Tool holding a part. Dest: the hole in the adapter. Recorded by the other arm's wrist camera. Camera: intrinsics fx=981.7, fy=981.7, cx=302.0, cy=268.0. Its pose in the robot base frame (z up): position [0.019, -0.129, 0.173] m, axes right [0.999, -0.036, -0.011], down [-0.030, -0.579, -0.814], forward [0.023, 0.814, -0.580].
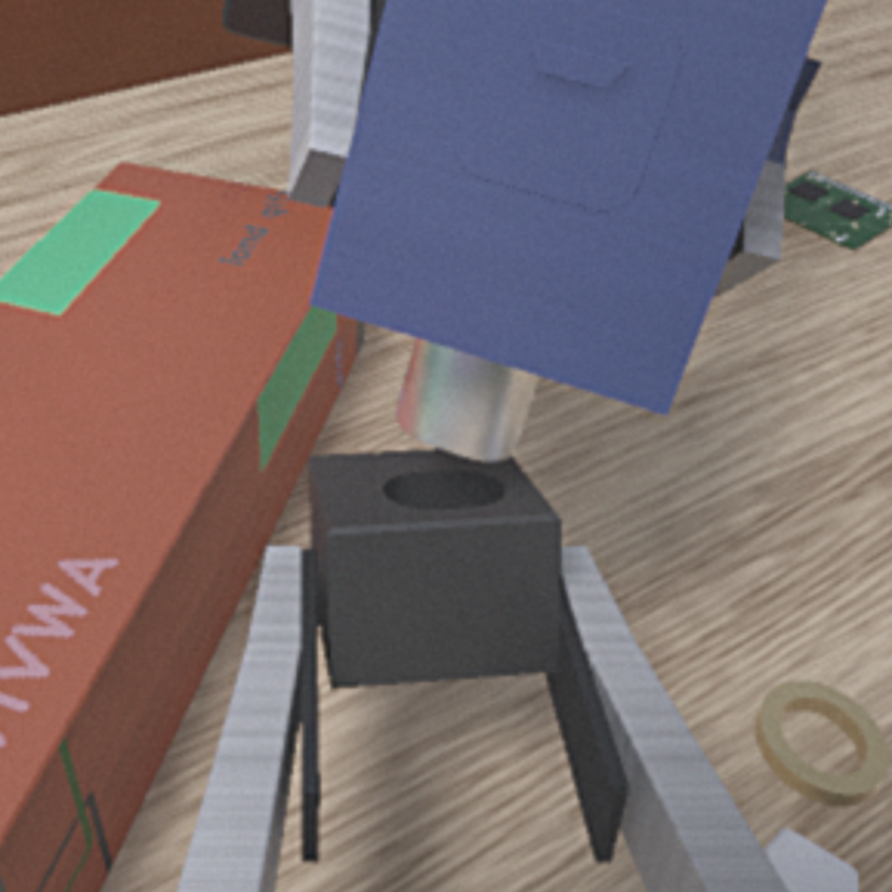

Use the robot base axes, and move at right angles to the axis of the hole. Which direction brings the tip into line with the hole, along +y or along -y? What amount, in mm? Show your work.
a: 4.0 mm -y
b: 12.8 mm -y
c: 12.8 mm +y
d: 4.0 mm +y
Move right ≈ -1.1 mm, along [0.98, -0.16, 0.07]
Move to the far side ≈ 4.2 mm, along [0.17, 0.90, -0.40]
y: -1.1 × -0.16 + 4.2 × 0.9 = 4.0 mm
=> d

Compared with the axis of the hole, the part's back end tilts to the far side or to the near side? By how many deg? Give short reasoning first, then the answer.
If it were straight, the part would be seen about 69° from end-on
It's seen about 66° from end-on
Its back end leans 69 - 66 = 3° to the near side, so its tip points to the far side
=> 3° to the near side

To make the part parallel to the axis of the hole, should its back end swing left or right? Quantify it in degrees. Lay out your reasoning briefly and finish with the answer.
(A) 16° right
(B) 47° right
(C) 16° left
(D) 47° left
Tip at (453, 433)
50 mm back along its center line: (575, 44)
If it were straight, that would be at (455, 31)
The difference has a component of 118.7 px right
At about 8.85 px/mm, that's 118.7 / 8.85 = 13.4 mm
Its back end leans asin(13.4 / 50) = 16° that way, so its tip points left
=> C

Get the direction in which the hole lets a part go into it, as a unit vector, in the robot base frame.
[0.00, -0.41, -0.91]

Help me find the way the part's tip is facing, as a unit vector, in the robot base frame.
[-0.25, -0.29, -0.92]

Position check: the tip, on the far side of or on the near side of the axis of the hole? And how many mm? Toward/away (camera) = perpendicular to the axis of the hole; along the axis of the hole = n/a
4.2 mm to the near side

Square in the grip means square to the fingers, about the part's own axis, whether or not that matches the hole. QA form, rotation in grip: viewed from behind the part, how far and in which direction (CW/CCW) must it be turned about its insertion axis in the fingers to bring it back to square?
17° CCW

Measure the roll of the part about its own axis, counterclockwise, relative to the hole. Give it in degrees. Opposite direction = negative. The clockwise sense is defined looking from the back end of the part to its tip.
-19

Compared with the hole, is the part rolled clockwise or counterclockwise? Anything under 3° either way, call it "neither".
clockwise

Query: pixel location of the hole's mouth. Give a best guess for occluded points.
(444, 489)

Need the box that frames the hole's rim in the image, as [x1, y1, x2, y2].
[383, 470, 505, 509]

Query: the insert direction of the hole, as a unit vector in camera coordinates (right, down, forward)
[0.02, 0.98, 0.20]

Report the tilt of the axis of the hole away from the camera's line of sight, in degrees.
66

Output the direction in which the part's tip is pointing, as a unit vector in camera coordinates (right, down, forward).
[-0.23, 0.93, 0.29]

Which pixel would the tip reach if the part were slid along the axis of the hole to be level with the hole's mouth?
(452, 502)

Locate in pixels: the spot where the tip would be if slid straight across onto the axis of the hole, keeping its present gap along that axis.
(444, 421)
